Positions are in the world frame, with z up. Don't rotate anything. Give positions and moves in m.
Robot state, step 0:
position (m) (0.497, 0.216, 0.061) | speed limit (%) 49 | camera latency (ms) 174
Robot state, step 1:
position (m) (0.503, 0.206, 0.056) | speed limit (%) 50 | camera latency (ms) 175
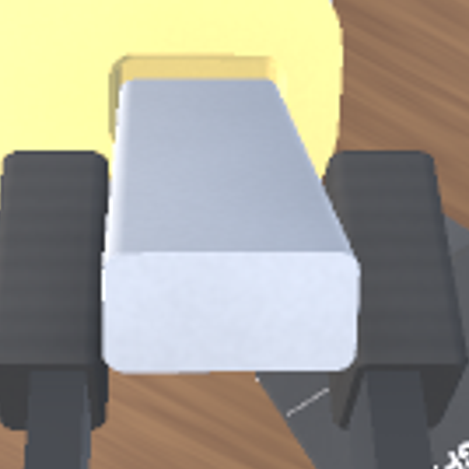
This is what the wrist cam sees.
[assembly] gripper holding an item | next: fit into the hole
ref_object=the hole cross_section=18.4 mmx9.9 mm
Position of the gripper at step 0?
(0.497, 0.216, 0.061)
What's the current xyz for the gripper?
(0.503, 0.206, 0.056)
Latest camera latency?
175 ms
